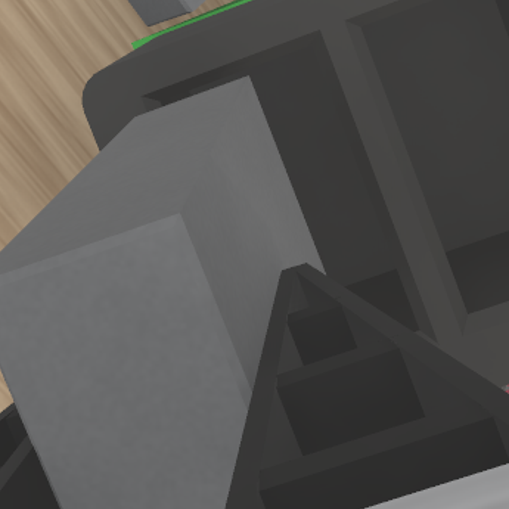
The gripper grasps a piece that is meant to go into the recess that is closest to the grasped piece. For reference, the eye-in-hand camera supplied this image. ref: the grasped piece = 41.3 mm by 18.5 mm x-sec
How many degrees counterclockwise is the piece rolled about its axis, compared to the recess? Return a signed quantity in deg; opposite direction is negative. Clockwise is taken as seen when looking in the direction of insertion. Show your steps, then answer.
Across its leading end, its midline runs from (189, 238) to (294, 202)
Matched to the recess, that would run from (189, 238) to (294, 202)
So it's rolled about 0°
Answer: 0
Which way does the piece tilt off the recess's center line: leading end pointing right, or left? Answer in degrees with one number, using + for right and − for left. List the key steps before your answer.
Leading end at (241, 220)
50 mm back along its center line: (181, 434)
If it were straight, that would be at (197, 421)
The difference has a component of 13.7 px left
At about 11.41 px/mm, that's 13.7 / 11.41 = 1.2 mm
Its rear end leans asin(1.2 / 50) = 1° that way, so its leading end points right
Answer: 1
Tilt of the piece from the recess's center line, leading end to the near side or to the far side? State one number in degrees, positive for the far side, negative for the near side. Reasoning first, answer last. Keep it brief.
Leading end at (241, 220)
50 mm back along its center line: (181, 434)
If it were straight, that would be at (197, 421)
The difference has a component of 16.1 px to the far side
At about 10.79 px/mm, that's 16.1 / 10.79 = 1.5 mm
Its rear end leans asin(1.5 / 50) = 2° that way, so its leading end points to the near side
Answer: -2
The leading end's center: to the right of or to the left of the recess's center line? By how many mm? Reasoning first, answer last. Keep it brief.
Leading end at (241, 220), recess at (290, 220)
Gap along the axis ≈ 0.8 mm
Pushed straight in, it lands at (241, 218)
Its miss has a component of 48.2 px left
Scale that way ≈ 6.55 px/mm
Offset = 48.2 / 6.55 = 7.4 mm
Answer: left, 7.4 mm
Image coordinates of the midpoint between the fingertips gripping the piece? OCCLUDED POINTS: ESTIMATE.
(214, 330)
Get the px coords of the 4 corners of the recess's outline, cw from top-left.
(157, 103), (312, 46), (421, 336), (269, 387)
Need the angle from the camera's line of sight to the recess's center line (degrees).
20 degrees
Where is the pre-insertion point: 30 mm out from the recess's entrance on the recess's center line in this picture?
(286, 313)
